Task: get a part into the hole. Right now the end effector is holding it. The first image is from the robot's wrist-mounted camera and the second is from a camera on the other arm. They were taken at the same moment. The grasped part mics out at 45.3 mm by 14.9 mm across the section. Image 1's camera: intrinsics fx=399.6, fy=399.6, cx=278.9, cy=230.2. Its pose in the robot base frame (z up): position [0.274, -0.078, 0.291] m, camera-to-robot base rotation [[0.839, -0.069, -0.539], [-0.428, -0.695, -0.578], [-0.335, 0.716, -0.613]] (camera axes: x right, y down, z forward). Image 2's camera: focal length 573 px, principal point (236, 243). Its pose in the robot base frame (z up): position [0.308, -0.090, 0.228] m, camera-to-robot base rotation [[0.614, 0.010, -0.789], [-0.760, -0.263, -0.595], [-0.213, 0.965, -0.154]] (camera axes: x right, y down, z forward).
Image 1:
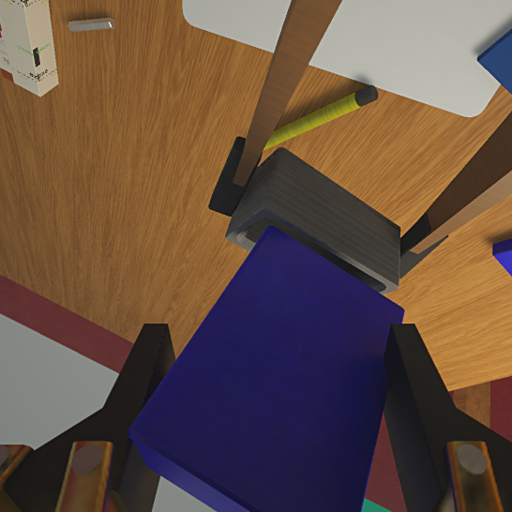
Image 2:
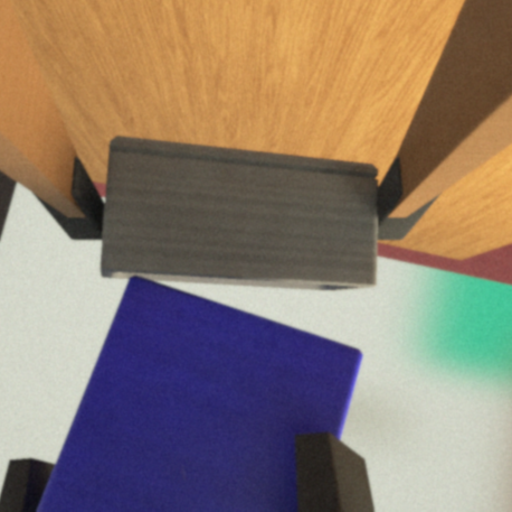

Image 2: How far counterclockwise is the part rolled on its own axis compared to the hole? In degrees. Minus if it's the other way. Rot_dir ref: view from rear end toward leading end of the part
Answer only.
16
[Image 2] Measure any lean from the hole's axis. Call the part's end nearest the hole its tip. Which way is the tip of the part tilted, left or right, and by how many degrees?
Right, 16 degrees
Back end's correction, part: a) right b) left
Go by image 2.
a
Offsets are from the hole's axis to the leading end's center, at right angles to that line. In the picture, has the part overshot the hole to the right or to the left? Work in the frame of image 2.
It has overshot to the right.
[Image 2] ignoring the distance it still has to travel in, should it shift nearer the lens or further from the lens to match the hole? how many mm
further from the lens, 6.1 mm
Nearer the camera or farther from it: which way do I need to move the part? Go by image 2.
Farther from it.
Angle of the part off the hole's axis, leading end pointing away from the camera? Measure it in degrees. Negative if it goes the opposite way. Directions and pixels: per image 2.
9
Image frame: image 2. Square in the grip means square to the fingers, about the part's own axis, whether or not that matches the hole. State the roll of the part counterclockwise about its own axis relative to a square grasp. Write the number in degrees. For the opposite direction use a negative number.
-24
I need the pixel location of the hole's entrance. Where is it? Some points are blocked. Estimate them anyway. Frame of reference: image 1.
(313, 264)
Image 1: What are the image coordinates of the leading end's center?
(327, 278)
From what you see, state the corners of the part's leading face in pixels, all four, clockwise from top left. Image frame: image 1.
(271, 224), (404, 308), (377, 329), (255, 251)
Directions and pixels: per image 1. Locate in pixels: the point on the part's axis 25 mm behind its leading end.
(296, 347)
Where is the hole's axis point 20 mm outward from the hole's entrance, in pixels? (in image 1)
(303, 323)
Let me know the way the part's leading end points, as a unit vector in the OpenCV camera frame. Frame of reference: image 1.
[0.38, -0.59, 0.71]
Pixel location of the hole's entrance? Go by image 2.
(233, 282)
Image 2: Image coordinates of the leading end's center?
(245, 316)
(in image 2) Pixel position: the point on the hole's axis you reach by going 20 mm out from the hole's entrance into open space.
(229, 381)
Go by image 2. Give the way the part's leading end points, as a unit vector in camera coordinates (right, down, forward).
[0.32, -0.91, 0.26]
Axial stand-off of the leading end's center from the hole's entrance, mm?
7.0 mm
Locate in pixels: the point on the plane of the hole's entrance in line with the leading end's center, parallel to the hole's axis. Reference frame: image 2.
(246, 280)
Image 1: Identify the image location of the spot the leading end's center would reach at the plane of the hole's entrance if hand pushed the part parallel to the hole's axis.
(329, 258)
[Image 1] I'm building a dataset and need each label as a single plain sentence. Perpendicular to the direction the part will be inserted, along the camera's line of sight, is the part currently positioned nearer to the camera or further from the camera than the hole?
It is positioned nearer to the camera.
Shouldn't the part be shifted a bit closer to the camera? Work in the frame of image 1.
No
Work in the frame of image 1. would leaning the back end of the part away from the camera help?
yes
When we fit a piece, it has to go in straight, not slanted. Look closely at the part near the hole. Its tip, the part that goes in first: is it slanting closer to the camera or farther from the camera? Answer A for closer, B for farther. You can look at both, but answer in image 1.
B
